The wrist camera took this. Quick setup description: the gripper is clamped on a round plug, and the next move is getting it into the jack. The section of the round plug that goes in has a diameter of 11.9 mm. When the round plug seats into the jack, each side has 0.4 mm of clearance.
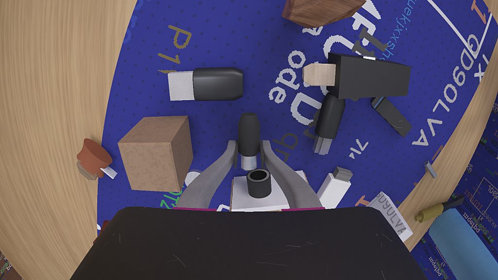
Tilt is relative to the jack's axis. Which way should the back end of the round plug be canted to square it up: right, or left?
It should be canted left.
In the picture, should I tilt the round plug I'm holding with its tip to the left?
No
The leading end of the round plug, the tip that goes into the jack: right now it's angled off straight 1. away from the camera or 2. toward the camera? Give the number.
2
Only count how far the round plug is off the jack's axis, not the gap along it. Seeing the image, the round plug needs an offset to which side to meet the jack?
The right
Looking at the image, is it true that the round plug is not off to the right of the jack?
Yes
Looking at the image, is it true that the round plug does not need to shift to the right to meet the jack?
No
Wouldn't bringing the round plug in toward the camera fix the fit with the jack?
Yes
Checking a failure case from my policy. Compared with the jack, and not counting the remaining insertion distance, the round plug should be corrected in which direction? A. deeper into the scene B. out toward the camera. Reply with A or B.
B
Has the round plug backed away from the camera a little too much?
Yes
